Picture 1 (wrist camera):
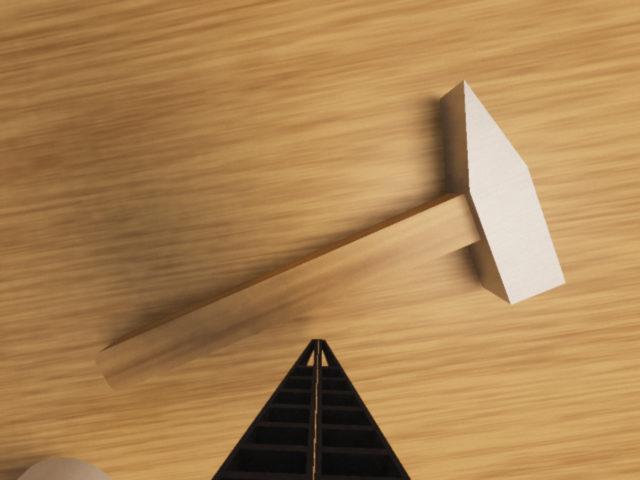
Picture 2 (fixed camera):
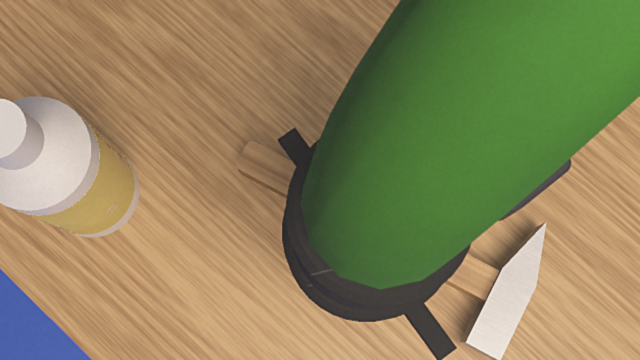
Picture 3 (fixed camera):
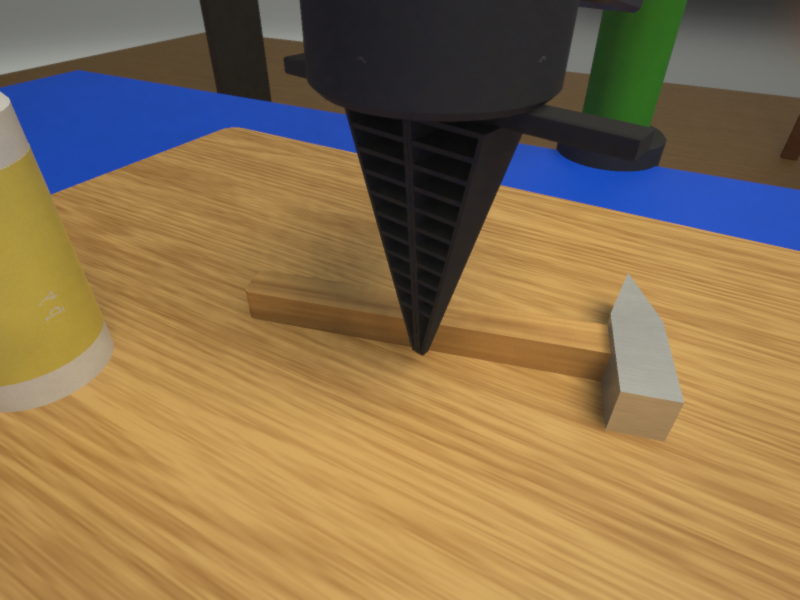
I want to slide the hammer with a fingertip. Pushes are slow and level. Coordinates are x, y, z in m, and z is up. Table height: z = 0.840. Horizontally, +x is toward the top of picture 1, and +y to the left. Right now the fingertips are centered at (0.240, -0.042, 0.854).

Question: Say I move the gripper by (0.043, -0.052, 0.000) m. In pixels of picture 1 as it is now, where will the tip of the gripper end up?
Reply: (440, 248)

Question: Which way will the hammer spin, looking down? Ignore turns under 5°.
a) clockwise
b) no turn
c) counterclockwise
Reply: a
